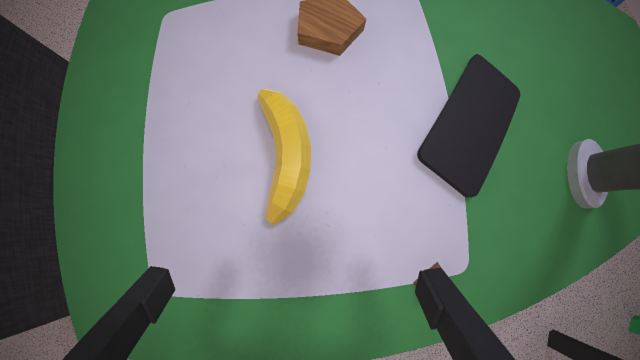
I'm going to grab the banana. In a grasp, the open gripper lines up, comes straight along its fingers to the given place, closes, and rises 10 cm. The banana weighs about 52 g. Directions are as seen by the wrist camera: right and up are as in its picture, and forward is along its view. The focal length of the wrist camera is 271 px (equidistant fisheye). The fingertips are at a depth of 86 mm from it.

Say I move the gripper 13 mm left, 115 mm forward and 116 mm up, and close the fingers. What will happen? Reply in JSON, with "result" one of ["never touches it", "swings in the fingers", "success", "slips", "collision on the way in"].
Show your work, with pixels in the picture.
Open fingertips: (235, 81) and (346, 77)
Their height above the table: 43 mm
Way in: clear.
Between the pads: nothing. They close 35 mm to the side of it.
Answer: {"result": "never touches it"}
